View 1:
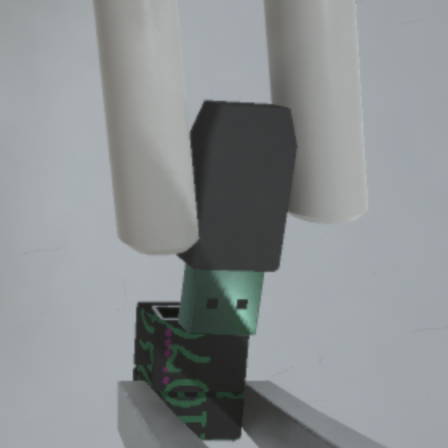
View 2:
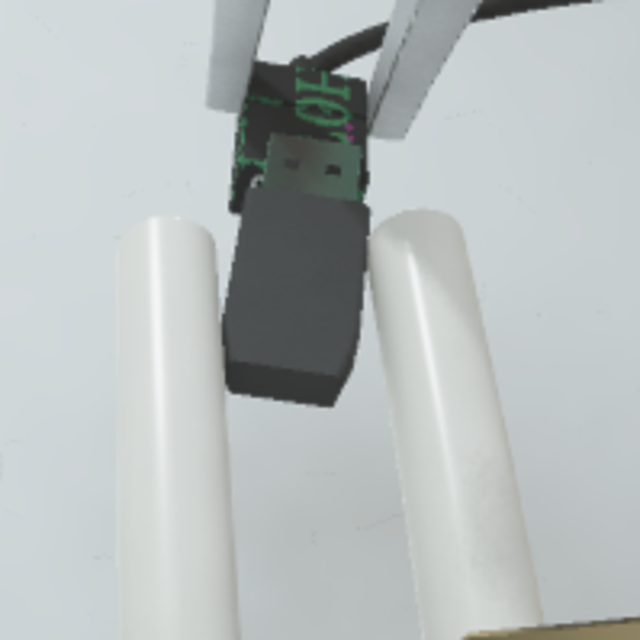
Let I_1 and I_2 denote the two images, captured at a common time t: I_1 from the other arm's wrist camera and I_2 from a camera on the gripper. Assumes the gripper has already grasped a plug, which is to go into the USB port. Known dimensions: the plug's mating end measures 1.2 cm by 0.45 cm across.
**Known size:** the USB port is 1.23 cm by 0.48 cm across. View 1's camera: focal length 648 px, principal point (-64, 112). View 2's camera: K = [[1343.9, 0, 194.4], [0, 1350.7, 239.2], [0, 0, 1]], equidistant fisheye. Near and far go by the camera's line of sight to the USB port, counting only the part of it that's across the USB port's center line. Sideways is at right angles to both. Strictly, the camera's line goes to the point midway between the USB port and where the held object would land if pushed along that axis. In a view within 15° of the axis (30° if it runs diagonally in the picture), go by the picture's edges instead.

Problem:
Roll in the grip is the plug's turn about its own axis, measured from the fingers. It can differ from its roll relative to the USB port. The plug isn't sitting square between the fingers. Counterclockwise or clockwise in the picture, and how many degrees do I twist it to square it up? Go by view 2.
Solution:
Counterclockwise, 3°
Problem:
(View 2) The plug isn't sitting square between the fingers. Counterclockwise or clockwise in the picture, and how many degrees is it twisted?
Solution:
Clockwise, 3°
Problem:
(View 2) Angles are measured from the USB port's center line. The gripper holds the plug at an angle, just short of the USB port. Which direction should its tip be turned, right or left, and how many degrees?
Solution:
Left, 4 degrees
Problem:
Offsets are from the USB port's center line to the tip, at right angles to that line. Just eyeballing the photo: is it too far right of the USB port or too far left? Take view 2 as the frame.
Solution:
It's too far right.
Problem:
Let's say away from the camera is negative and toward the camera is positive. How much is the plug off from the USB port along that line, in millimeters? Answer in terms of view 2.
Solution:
+11 mm
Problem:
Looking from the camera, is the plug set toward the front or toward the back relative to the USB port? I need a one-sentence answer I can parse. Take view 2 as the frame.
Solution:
It is set toward the front.
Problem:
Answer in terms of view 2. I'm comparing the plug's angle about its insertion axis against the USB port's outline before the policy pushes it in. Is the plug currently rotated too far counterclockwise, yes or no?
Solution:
Yes.
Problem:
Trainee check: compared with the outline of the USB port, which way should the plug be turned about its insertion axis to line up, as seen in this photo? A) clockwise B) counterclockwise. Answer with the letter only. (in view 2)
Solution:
A
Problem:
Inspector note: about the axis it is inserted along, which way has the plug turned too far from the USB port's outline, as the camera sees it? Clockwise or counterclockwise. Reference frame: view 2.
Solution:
counterclockwise
